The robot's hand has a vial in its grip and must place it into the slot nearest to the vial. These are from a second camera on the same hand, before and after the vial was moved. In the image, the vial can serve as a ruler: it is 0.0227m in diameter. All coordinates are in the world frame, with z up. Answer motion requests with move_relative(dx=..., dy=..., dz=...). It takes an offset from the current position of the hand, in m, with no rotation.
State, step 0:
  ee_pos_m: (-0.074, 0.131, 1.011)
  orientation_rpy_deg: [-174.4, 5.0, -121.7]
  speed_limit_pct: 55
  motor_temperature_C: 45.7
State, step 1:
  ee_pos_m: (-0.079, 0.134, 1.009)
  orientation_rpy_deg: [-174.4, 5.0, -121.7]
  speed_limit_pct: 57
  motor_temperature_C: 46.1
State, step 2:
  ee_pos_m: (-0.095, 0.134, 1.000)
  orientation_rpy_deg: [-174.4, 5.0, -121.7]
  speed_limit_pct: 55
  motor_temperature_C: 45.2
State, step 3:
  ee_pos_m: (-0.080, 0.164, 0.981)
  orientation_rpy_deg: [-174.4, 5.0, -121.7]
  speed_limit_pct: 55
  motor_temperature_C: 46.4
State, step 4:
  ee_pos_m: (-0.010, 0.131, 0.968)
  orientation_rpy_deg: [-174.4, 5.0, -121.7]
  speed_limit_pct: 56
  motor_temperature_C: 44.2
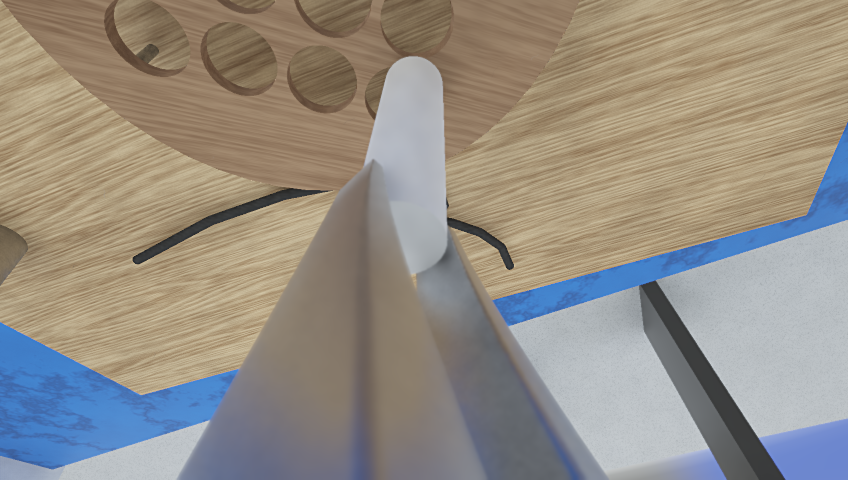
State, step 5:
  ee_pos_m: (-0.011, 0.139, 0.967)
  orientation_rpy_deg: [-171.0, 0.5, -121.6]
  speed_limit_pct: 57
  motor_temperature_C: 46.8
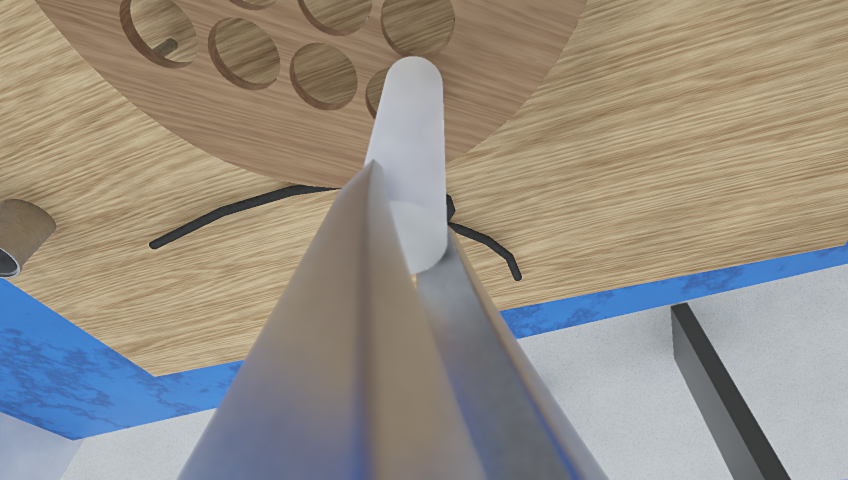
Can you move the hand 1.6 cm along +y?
move_relative(dx=0.000, dy=0.016, dz=0.000)
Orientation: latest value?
[-171.0, 0.5, -121.6]
